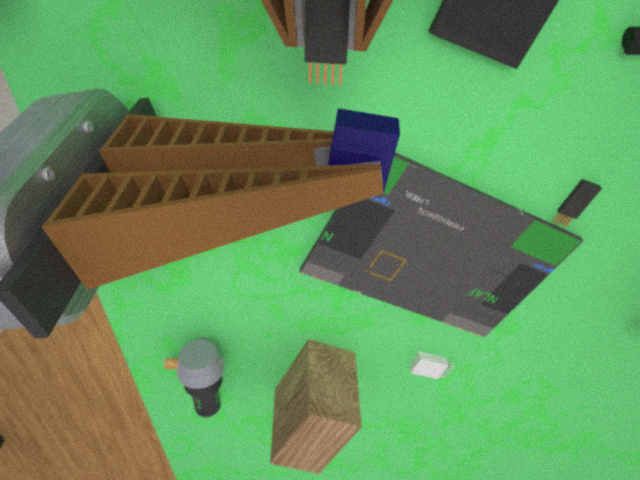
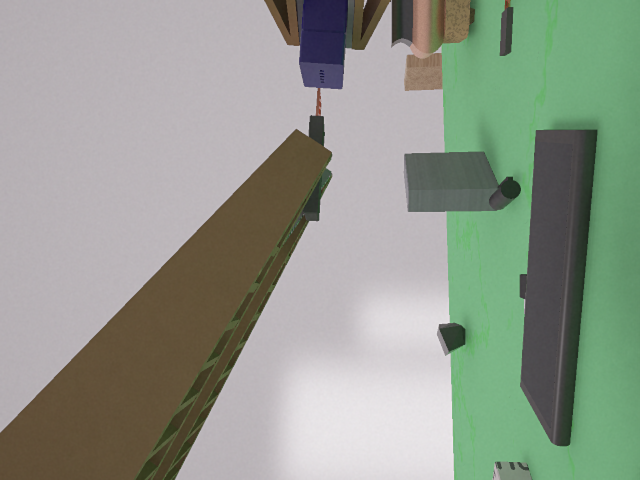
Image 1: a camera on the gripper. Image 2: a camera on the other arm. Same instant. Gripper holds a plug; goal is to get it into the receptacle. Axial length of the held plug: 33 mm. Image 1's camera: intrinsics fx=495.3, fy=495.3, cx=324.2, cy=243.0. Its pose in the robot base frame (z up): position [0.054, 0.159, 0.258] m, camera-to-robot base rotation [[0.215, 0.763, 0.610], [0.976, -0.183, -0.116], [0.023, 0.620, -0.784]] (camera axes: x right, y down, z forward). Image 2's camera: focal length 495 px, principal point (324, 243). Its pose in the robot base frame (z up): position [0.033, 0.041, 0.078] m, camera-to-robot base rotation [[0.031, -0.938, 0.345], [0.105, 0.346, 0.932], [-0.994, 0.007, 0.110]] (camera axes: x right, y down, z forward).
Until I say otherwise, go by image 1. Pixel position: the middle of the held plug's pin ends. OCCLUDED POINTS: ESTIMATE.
(325, 84)
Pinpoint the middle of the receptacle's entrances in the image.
(368, 121)
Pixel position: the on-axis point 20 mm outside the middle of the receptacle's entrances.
(380, 66)
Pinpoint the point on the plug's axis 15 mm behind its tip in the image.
(326, 38)
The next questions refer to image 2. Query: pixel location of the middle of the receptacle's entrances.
(322, 76)
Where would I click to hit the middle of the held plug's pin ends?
(319, 96)
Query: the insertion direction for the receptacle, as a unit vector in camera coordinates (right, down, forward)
[0.08, -1.00, -0.01]
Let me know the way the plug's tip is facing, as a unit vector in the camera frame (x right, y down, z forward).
[0.06, -0.99, 0.10]
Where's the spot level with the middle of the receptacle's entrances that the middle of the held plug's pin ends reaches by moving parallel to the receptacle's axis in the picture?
(322, 55)
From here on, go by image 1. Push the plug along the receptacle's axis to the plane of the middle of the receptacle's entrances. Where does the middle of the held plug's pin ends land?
(320, 112)
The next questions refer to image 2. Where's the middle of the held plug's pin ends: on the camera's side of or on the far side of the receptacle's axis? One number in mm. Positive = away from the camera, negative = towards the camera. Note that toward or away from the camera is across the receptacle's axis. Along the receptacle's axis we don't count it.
-17.0
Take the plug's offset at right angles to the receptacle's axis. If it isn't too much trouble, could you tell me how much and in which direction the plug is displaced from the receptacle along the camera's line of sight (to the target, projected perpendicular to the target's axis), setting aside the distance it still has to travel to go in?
17.0 mm toward the camera
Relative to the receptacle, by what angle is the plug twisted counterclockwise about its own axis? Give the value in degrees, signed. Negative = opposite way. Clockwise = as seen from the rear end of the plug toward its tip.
0
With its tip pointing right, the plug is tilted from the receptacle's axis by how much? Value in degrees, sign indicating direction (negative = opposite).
0
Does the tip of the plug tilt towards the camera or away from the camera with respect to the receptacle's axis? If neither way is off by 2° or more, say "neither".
away
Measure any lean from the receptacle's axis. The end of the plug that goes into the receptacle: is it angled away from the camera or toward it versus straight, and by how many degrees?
Away from the camera, 6°
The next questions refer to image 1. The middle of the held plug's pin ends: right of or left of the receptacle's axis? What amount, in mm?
17.0 mm left
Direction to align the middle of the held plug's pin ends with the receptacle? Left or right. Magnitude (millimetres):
17.0 mm right
